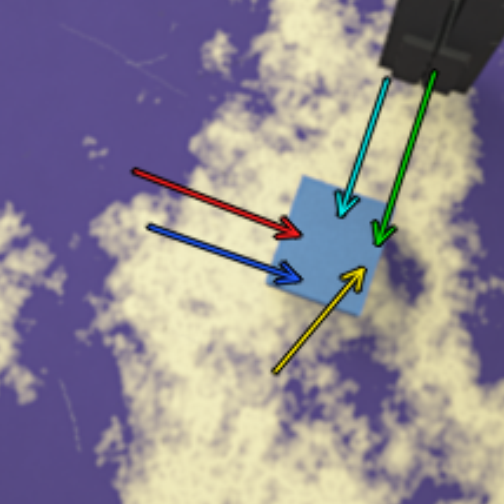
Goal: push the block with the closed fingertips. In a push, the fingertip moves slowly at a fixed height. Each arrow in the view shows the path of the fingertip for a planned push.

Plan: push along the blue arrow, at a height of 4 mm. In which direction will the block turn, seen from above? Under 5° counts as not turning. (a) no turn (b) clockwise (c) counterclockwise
c
